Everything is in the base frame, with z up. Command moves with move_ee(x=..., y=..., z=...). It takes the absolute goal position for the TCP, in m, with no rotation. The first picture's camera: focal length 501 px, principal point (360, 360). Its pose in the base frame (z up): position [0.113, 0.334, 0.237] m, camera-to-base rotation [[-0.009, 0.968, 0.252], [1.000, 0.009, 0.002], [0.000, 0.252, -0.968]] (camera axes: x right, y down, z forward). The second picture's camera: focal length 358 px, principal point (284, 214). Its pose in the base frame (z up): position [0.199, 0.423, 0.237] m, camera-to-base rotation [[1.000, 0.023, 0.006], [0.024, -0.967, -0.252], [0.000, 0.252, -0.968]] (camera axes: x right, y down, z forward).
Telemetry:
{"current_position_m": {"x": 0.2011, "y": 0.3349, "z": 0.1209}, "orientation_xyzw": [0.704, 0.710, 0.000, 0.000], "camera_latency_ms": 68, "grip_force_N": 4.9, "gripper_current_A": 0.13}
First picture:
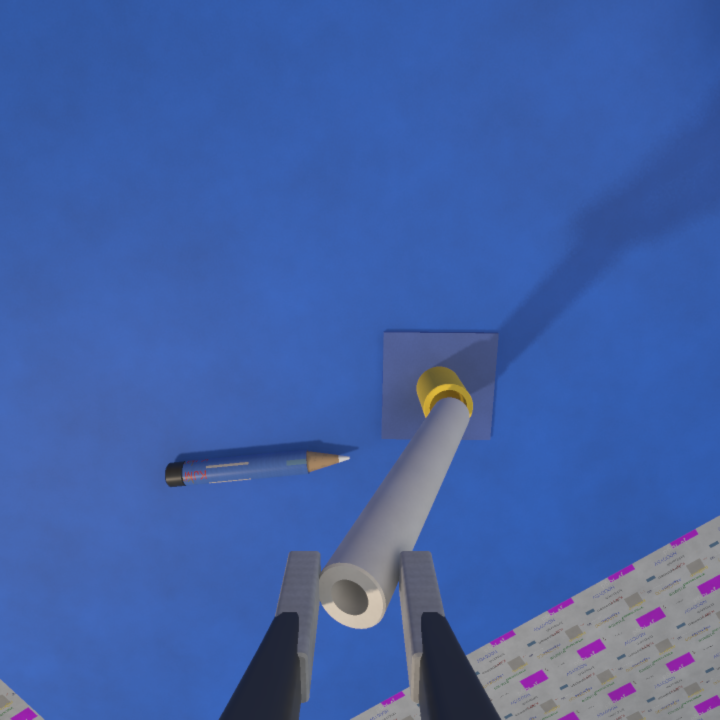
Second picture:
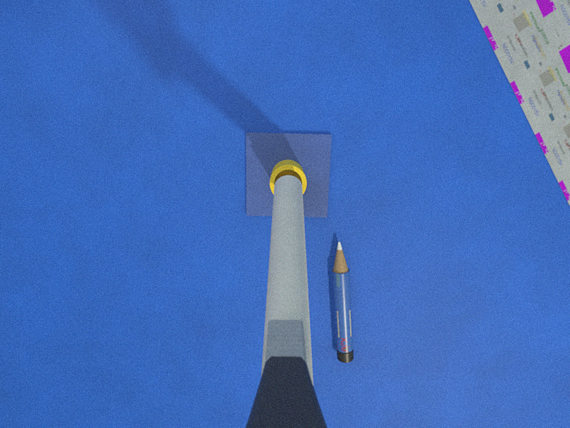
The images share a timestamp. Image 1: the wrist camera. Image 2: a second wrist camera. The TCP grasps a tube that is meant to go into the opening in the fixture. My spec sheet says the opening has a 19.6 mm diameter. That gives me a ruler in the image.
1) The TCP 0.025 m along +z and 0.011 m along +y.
move_ee(x=0.2011, y=0.3459, z=0.1459)
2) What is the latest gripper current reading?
0.13 A
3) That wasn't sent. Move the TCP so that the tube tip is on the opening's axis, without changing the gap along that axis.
move_ee(x=0.2011, y=0.3357, z=0.1209)
